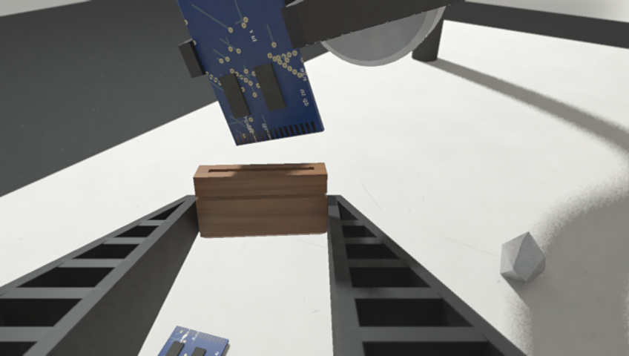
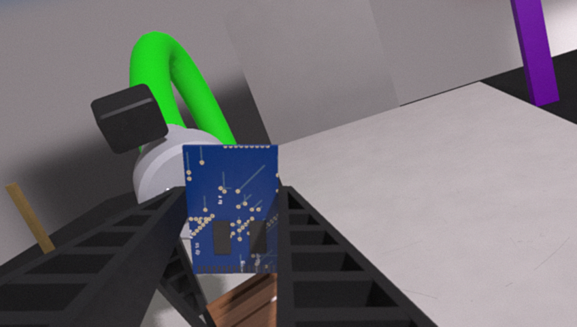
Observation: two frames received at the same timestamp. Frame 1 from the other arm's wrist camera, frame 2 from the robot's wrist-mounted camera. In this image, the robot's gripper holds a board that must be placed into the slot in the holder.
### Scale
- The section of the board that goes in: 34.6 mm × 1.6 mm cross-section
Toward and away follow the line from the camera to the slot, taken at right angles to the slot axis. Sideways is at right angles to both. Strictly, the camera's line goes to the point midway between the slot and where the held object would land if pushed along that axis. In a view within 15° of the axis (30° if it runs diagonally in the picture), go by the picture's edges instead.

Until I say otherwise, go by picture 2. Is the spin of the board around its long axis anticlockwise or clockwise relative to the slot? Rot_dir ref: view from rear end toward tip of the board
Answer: Clockwise
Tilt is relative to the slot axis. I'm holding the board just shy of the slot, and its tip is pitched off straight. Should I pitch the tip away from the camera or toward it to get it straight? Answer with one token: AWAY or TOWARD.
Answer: AWAY
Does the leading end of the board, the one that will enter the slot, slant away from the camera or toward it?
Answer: toward
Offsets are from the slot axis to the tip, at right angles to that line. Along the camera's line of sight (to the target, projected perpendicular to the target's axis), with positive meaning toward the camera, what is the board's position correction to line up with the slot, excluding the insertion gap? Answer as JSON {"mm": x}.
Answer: {"mm": -1.4}
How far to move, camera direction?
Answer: 1.4 mm away from the camera.
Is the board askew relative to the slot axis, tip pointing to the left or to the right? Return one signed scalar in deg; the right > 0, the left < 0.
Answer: -18
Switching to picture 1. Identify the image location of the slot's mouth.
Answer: (261, 169)
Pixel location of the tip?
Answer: (278, 138)
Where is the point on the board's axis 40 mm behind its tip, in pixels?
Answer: (232, 14)
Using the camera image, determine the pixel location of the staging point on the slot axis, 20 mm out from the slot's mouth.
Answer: (258, 111)
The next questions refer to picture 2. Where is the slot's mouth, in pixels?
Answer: (256, 283)
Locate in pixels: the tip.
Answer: (236, 272)
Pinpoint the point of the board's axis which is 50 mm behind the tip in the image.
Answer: (230, 155)
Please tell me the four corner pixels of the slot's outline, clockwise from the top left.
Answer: (217, 305), (289, 259), (292, 262), (220, 309)
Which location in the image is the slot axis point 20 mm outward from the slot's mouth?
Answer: (241, 247)
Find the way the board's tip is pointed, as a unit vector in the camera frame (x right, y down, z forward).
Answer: [-0.01, 0.95, 0.31]
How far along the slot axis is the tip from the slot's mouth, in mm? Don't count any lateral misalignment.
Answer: 10.7 mm
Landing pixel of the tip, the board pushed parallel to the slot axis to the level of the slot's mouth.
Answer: (244, 291)
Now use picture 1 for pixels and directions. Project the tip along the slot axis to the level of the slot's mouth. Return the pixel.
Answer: (279, 168)
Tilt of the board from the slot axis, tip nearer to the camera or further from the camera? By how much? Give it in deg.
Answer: Nearer, 2°
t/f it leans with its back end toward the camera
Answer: false
